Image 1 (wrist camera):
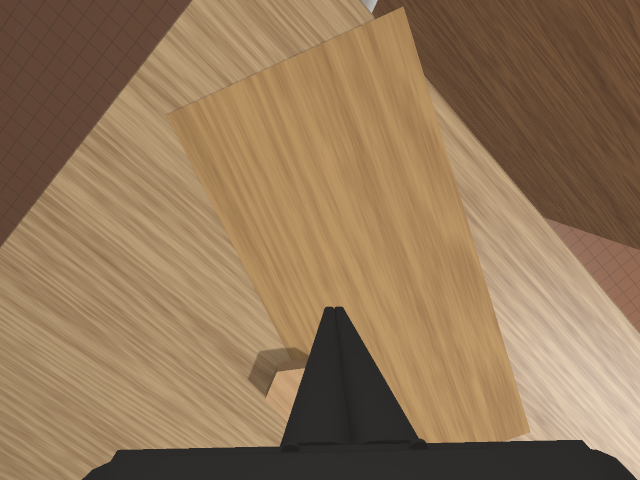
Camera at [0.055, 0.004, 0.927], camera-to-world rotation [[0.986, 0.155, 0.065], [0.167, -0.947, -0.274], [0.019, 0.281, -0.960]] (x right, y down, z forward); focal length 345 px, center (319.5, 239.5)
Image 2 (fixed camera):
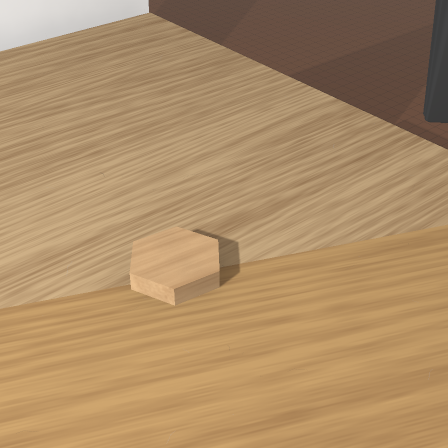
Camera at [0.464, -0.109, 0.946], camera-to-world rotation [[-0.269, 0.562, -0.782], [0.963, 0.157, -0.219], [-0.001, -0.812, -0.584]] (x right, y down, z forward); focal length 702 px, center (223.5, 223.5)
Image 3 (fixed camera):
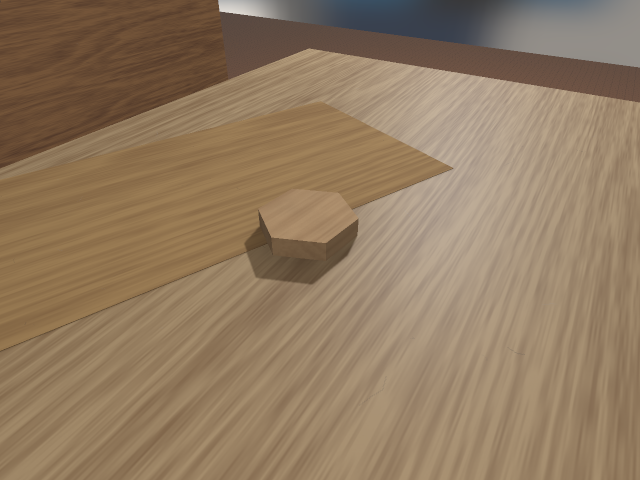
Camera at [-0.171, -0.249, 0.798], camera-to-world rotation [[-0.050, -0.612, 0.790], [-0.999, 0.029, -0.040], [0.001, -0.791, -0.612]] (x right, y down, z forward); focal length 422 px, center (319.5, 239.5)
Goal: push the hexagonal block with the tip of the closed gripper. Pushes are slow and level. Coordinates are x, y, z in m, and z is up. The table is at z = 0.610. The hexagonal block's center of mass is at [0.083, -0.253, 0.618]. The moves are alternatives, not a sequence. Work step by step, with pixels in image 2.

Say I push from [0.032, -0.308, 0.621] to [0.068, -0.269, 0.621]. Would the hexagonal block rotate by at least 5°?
Center of mass: [175, 264]
Path: [131, 211] to [162, 245]
The line of the push goes through the center of mass.
That leaves almost no lever to turn it.
Answer: No.

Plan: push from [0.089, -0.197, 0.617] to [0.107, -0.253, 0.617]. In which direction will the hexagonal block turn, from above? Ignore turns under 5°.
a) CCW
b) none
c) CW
Center of mass: [175, 264]
Path: [247, 283] to [165, 285]
Looking along the push, its line passes 0.023 m left of the center of mass.
Pushing on the left turns it clockwise.
Answer: c

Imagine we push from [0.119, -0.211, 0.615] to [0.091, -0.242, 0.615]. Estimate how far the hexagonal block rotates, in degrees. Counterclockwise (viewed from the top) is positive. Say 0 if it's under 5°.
Center of mass: [175, 264]
Path: [216, 309] to [186, 276]
Looking along the push, its line passes 0.001 m right of the center of mass.
That leaves almost no lever to turn it.
Answer: 0

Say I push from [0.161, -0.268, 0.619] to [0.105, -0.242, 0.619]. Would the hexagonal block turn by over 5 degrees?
Center of mass: [175, 264]
Path: [116, 331] to [179, 285]
Looking along the push, its line passes 0.019 m right of the center of mass.
Pushing on the right turns it counterclockwise.
Answer: Yes

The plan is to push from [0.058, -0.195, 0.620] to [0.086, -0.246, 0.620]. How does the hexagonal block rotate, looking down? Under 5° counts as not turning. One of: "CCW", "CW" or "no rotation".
Center of mass: [175, 264]
Path: [260, 255] to [183, 266]
Looking along the push, its line passes 0.007 m left of the center of mass.
Pushing on the left turns it clockwise.
Answer: CW
